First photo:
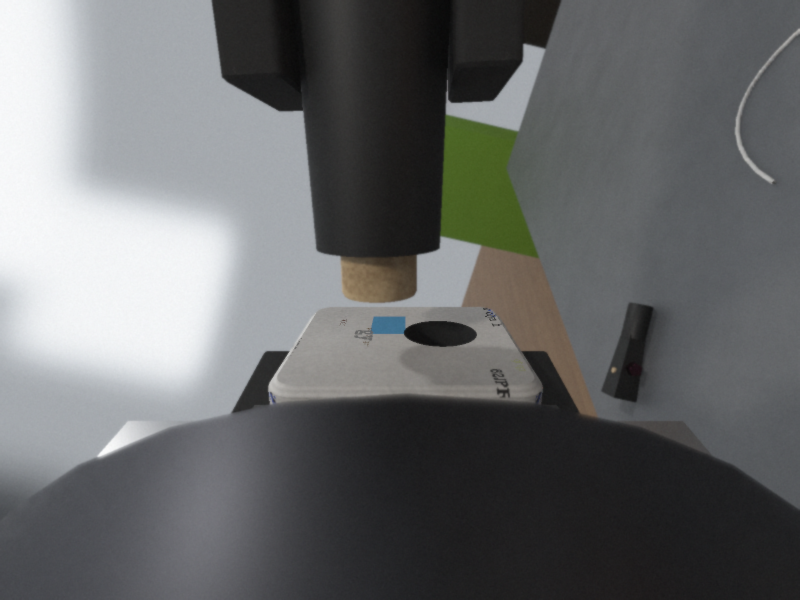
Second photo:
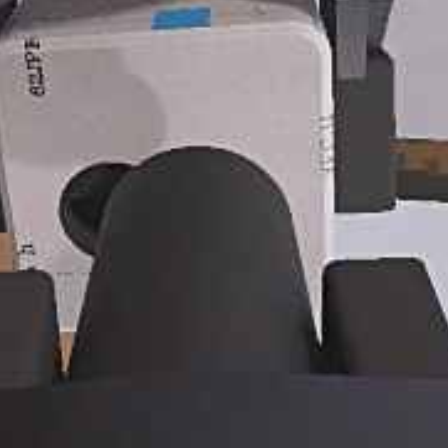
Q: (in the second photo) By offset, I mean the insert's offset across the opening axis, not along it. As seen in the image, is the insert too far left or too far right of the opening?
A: Too far right

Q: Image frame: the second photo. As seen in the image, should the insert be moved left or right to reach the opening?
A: Left

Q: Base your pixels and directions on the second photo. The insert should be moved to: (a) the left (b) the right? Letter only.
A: a

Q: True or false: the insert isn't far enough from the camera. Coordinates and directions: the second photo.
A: True

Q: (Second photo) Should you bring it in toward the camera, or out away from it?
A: Out away from it
